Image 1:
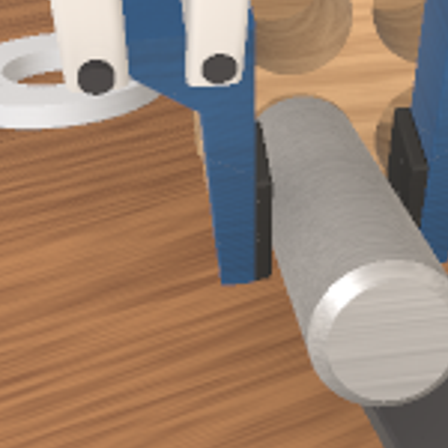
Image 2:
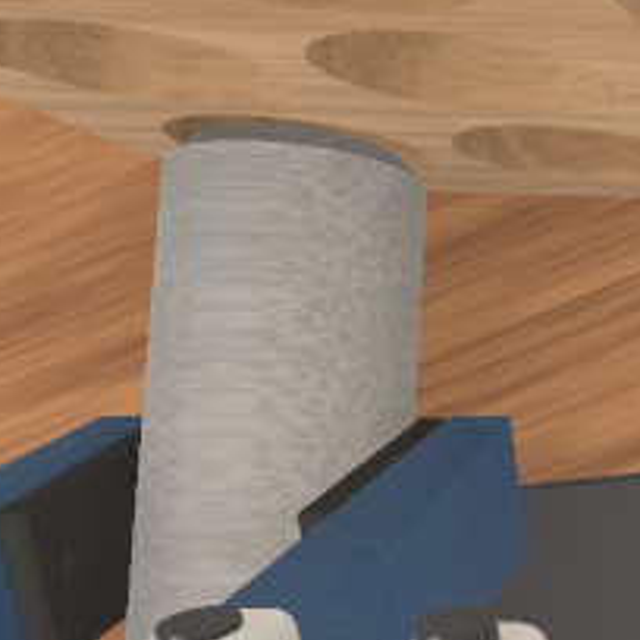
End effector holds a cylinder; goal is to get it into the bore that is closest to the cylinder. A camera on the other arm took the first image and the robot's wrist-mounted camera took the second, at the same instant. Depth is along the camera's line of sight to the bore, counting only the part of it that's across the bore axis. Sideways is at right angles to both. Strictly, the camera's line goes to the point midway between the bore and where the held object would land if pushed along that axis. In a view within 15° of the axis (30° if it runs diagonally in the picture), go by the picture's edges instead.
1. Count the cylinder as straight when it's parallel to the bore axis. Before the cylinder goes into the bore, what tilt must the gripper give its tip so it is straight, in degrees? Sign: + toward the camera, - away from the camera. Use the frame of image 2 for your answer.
+4°
